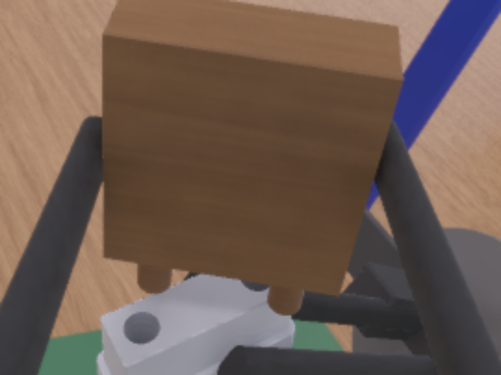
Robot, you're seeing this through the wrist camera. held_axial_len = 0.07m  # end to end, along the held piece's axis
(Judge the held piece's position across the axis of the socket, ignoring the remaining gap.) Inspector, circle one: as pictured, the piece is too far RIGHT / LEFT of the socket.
Right
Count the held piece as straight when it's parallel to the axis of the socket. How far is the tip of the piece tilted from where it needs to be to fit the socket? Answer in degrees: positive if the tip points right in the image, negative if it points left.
-2°
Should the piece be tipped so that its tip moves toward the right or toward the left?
Its tip should move toward the right.
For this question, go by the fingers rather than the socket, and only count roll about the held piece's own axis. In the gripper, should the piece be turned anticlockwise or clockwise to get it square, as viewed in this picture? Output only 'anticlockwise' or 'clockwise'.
anticlockwise
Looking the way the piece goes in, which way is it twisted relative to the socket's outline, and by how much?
Clockwise, 37°
